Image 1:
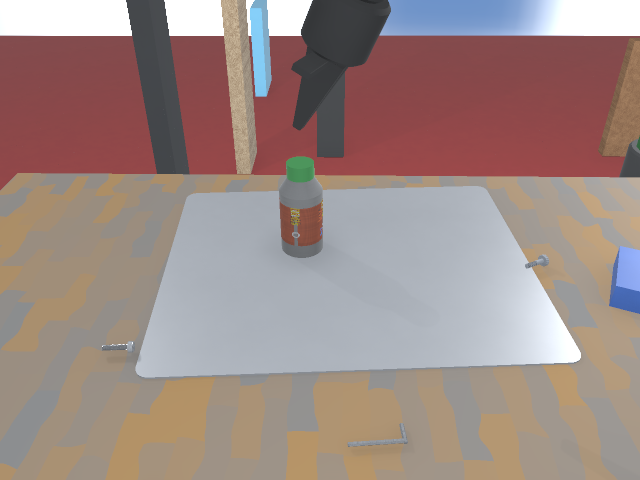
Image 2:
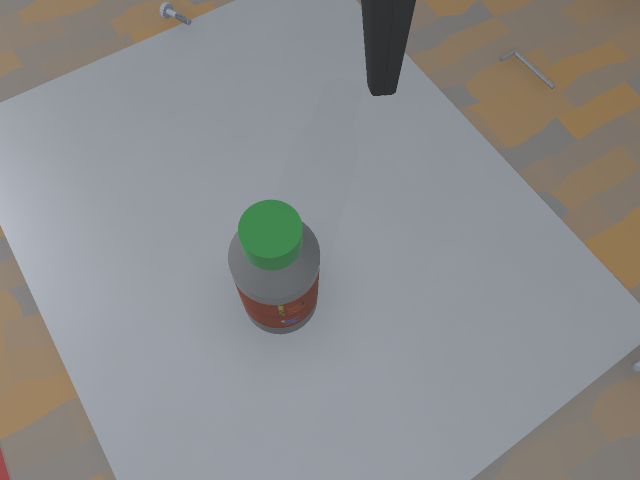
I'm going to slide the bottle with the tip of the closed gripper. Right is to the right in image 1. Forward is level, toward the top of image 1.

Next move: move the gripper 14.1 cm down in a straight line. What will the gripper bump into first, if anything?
Nothing
